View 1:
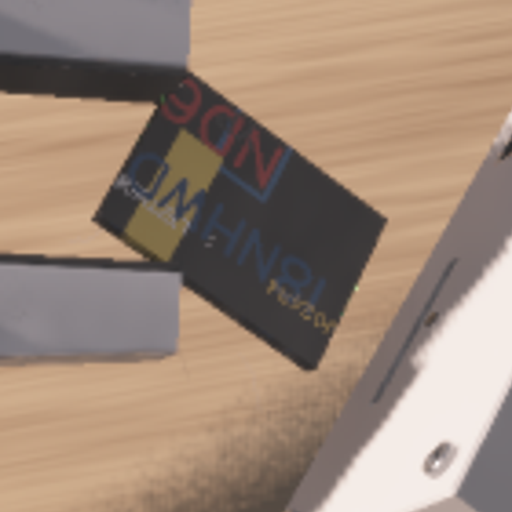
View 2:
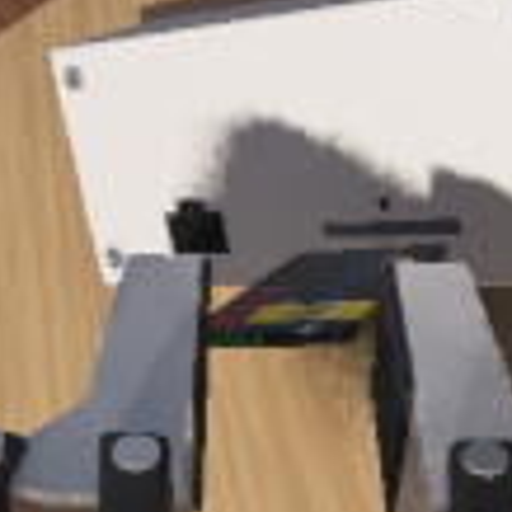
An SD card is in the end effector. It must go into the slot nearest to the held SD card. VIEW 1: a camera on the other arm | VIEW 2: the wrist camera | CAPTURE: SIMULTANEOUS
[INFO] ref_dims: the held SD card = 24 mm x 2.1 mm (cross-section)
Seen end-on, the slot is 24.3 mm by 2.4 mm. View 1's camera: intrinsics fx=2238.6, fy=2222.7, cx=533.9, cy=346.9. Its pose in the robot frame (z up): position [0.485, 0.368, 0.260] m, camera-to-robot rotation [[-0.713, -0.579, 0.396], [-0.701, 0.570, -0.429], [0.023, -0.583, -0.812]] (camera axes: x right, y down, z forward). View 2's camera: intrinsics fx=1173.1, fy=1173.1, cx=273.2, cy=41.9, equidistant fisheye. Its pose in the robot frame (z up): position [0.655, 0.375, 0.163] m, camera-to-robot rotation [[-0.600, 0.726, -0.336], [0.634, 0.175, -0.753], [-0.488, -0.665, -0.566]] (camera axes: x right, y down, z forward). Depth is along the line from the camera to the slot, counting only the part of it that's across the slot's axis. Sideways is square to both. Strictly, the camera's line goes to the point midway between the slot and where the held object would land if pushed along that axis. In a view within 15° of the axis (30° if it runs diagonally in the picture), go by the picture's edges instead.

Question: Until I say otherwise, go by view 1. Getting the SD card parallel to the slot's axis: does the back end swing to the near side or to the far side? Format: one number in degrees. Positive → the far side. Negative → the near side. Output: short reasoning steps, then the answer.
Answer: If it were straight, the SD card would be seen about 76° from end-on
It's seen about 73° from end-on
Its back end leans 76 - 73 = 3° to the near side, so its leading end points to the far side
So: 3

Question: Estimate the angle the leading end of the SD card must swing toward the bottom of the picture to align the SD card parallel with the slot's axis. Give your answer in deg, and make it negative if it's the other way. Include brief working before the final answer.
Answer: Leading end at (349, 295)
30 mm back along its center line: (151, 151)
If it were straight, that would be at (158, 140)
The difference has a component of 12.6 px toward the bottom of the picture
At about 8.46 px/mm, that's 12.6 / 8.46 = 1.5 mm
Its back end leans asin(1.5 / 30) = 3° that way, so its leading end points toward the top of the picture
So: 3

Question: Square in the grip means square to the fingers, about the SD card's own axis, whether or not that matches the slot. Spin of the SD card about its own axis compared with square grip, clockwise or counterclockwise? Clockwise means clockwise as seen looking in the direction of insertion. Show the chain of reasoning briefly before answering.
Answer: Across its leading end, its midline runs from (313, 371) to (384, 222)
Square in the fingers, that would run from (299, 376) to (398, 216)
So it's rolled about 17° counterclockwise
So: counterclockwise
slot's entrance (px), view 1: (415, 329)
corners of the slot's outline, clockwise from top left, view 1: (449, 261), (459, 256), (379, 401), (368, 406)
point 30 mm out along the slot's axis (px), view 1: (228, 177)
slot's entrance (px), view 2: (389, 228)
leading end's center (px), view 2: (371, 254)
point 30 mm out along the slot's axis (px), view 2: (283, 301)
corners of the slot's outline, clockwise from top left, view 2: (321, 223), (459, 218), (462, 233), (324, 237)
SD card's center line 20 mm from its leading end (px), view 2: (306, 304)
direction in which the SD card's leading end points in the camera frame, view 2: [0.49, -0.18, 0.85]
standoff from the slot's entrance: 9.3 mm
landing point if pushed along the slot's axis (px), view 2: (400, 233)
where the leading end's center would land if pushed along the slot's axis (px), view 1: (406, 341)

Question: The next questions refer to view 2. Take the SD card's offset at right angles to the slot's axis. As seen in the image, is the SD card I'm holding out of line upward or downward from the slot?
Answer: downward
